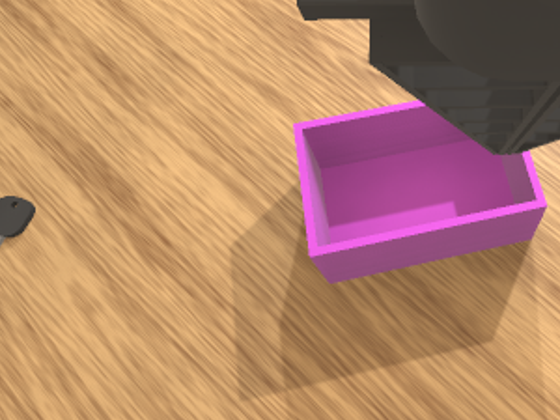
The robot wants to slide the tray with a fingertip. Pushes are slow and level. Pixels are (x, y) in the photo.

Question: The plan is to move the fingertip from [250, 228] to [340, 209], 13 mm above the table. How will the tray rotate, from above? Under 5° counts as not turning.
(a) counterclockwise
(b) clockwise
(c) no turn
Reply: c
